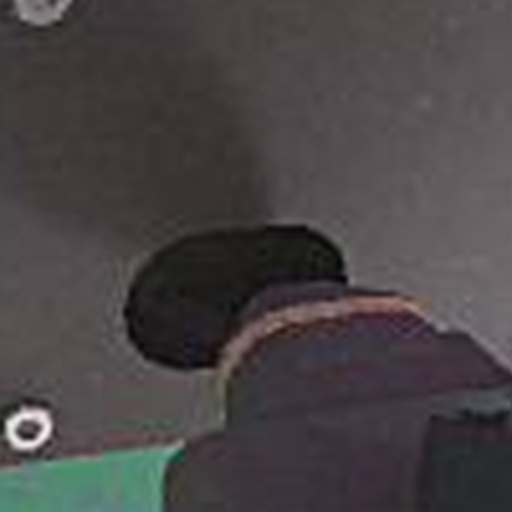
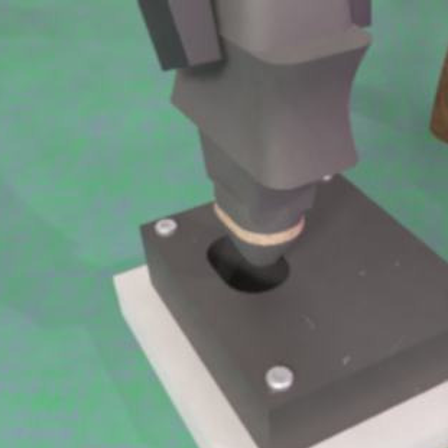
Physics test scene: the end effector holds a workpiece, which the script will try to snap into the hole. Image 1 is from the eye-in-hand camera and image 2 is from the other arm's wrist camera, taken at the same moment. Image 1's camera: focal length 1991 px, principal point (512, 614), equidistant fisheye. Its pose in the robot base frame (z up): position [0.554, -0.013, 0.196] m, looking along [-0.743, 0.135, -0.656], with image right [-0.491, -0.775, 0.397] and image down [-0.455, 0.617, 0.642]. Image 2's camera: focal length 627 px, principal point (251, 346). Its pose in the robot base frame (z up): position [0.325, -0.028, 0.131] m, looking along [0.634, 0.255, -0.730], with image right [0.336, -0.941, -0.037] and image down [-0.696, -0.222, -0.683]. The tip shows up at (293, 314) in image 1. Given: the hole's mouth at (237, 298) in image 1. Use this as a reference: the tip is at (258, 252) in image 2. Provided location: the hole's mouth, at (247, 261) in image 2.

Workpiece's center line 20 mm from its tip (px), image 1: (362, 425)
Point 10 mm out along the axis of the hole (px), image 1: (267, 352)
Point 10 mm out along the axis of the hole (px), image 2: (245, 227)
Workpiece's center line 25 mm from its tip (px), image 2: (257, 153)
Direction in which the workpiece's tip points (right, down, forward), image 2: [0.01, 0.69, 0.72]
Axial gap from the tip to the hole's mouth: 5 mm
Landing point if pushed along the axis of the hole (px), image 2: (259, 269)
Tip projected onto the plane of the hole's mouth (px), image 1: (277, 287)
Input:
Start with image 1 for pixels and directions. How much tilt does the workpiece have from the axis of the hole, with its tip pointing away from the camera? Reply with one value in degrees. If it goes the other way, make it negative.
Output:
1
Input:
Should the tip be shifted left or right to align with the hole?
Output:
Left
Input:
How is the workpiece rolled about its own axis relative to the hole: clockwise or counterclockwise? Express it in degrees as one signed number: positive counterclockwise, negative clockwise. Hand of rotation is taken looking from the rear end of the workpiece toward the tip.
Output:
2
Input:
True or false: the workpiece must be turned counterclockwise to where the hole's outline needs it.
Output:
False
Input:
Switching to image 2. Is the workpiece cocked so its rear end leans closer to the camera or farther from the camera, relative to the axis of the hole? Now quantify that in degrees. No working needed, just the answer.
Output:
1° farther
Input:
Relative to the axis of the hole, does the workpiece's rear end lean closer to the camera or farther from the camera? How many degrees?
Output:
1° farther
